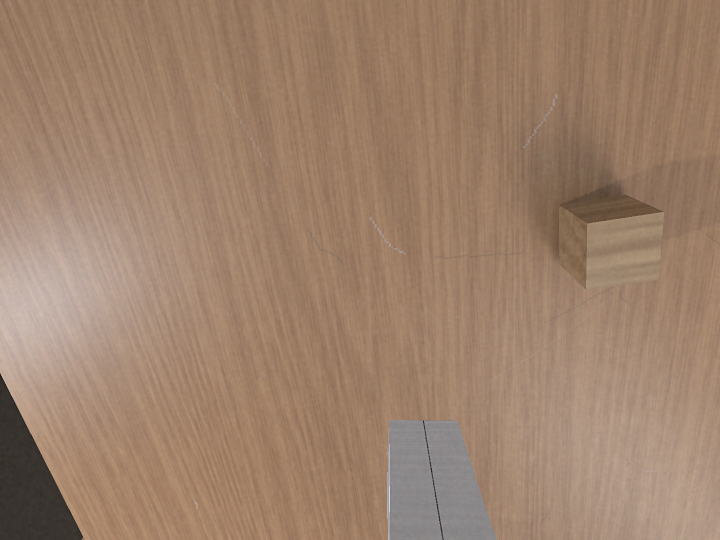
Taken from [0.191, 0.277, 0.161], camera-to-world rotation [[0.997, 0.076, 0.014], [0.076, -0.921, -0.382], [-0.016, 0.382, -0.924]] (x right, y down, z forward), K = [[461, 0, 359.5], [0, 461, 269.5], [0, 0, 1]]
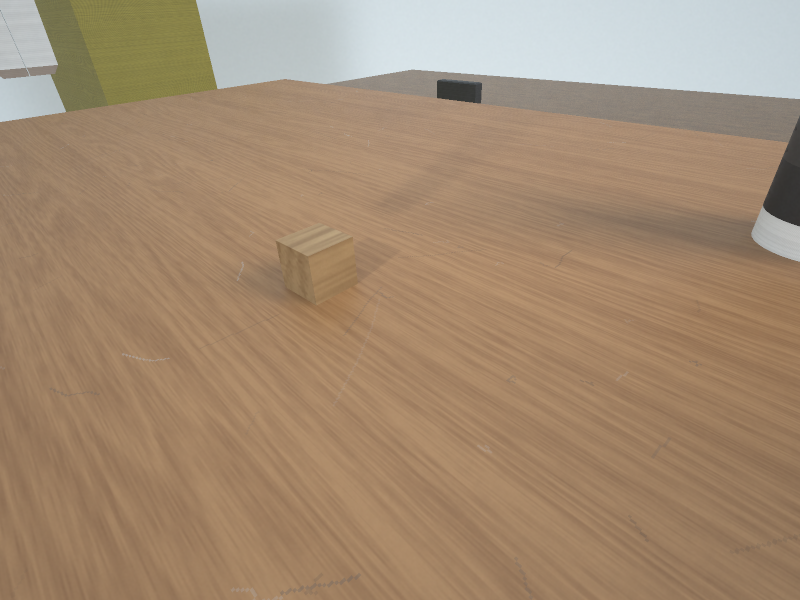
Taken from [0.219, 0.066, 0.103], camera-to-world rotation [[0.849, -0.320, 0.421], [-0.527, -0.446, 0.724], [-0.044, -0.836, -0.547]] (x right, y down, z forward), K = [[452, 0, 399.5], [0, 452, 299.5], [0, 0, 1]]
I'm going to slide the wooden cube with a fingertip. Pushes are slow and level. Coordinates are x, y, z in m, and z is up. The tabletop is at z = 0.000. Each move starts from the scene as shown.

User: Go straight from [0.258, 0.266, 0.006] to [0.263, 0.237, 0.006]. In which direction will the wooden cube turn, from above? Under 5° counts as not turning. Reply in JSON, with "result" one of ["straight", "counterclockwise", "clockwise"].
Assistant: {"result": "counterclockwise"}

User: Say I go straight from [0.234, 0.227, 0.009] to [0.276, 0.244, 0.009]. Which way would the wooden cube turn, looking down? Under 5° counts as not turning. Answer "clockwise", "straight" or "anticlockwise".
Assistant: clockwise

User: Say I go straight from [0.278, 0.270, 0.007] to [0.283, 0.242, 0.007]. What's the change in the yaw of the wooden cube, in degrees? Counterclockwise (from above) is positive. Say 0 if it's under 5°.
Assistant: -20

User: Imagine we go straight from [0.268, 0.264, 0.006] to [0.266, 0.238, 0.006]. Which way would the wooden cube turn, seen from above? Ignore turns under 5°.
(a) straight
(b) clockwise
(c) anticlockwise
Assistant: c
